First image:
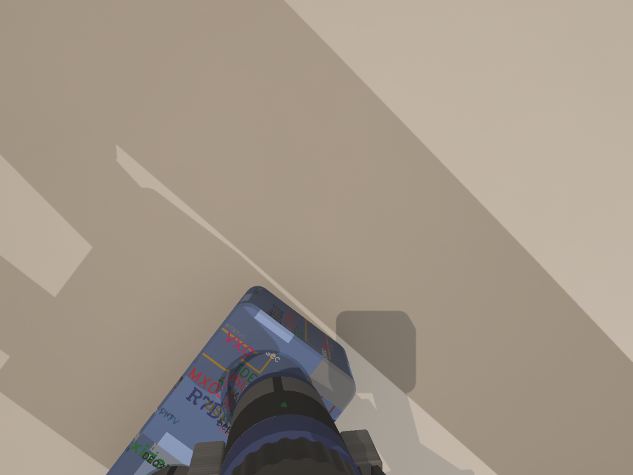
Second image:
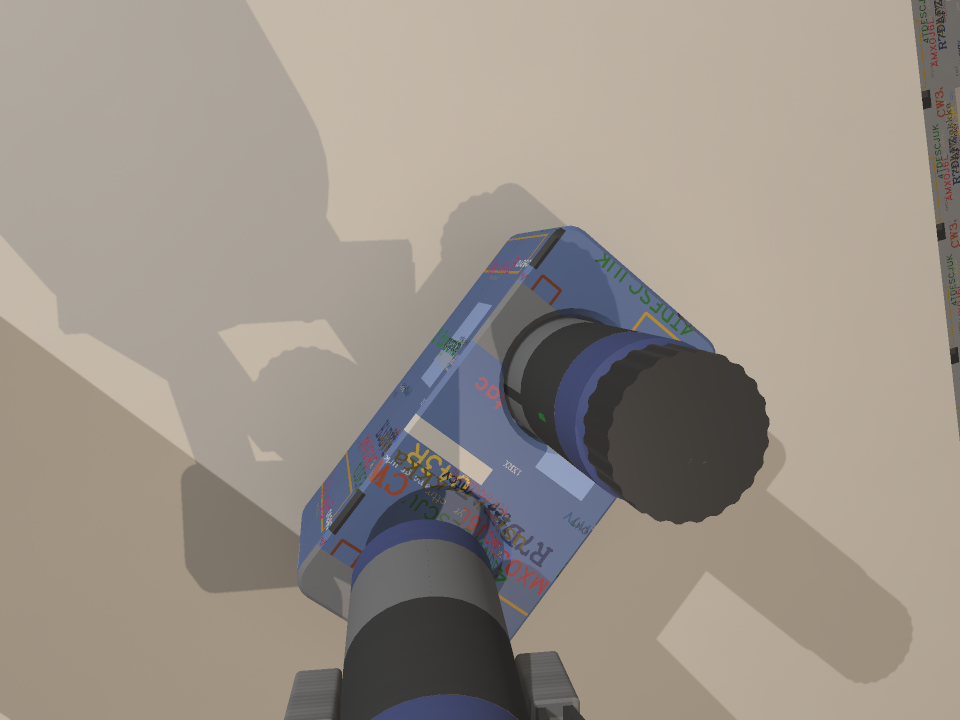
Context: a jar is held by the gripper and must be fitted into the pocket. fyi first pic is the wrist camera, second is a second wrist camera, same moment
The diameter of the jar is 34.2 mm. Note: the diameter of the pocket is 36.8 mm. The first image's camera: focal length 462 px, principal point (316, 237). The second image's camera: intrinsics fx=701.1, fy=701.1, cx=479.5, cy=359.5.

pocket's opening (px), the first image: (265, 398)
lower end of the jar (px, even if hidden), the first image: (279, 417)
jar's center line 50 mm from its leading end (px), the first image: (286, 471)
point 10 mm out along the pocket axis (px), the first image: (263, 408)
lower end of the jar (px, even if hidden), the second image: (422, 578)
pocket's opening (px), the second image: (439, 558)
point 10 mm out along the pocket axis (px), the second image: (445, 574)
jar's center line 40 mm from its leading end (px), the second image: (431, 697)
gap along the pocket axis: 14 mm
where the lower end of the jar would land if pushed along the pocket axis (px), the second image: (414, 554)
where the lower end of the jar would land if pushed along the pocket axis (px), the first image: (281, 402)
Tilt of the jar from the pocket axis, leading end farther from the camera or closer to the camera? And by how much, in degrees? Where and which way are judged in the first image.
farther, 9 deg
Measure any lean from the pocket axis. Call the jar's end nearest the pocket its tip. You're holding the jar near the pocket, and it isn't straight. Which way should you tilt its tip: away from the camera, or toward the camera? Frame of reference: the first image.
toward
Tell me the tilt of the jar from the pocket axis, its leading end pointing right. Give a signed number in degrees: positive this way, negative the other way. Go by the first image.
-4
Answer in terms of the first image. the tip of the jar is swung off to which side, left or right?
left
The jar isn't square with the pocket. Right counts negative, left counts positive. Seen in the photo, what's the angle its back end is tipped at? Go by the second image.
8°
